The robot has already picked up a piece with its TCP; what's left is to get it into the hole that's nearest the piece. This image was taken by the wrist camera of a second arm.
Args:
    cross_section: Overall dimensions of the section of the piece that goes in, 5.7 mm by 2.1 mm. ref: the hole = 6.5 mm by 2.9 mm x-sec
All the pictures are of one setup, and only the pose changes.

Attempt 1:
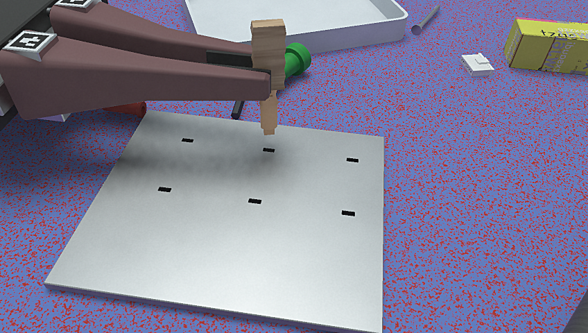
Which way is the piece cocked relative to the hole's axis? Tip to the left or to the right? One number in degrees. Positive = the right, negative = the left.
-0.1

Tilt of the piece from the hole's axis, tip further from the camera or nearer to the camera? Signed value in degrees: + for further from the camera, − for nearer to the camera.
-0.6

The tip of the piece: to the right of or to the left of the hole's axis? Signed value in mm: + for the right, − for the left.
0
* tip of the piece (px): (269, 133)
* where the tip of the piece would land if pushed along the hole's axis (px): (269, 144)
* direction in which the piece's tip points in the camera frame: [-0.03, 0.72, 0.69]
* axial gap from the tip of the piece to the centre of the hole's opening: 8 mm

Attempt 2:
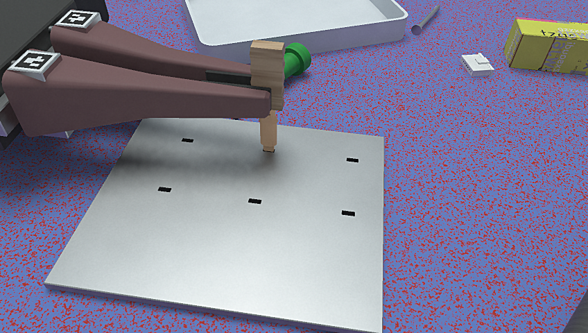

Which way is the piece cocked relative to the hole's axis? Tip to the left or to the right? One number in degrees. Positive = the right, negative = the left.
0.0

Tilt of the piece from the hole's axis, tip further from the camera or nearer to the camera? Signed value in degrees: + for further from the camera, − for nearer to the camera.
0.0

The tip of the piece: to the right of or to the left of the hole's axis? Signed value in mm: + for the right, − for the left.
0
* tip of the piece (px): (268, 149)
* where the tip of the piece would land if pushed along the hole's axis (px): (268, 150)
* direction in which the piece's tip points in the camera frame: [-0.03, 0.71, 0.70]
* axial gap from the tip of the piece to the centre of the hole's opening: 0 mm

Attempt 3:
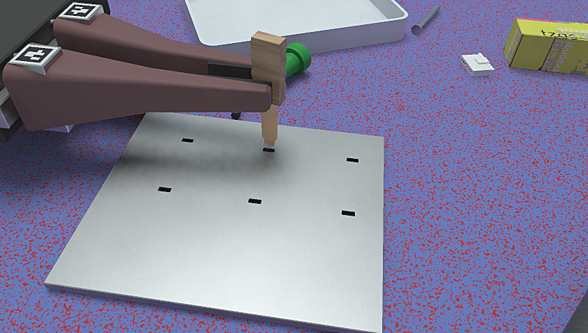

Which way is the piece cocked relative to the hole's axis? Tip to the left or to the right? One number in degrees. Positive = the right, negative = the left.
0.0

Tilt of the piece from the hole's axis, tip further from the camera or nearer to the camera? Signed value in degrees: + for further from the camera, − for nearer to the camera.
0.0

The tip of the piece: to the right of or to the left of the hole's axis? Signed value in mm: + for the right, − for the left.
+1
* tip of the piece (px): (269, 143)
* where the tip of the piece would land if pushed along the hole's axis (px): (269, 146)
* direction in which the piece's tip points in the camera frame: [-0.03, 0.71, 0.70]
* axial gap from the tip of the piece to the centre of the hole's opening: 2 mm

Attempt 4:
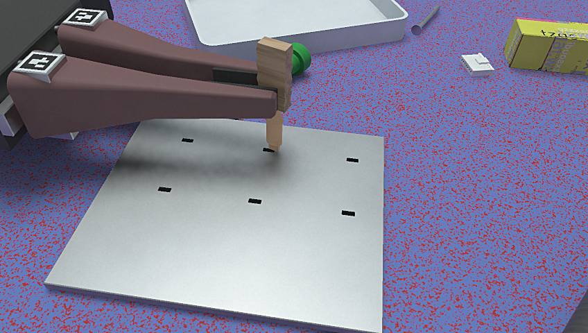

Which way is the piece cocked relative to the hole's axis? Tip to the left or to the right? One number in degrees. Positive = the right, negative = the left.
-0.3

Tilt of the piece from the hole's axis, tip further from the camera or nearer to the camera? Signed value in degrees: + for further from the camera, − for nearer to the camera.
+0.2

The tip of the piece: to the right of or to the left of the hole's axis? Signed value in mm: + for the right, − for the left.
+3
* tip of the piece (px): (274, 149)
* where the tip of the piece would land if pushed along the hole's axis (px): (274, 150)
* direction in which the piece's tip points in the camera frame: [-0.03, 0.71, 0.71]
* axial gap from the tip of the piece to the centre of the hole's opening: 1 mm
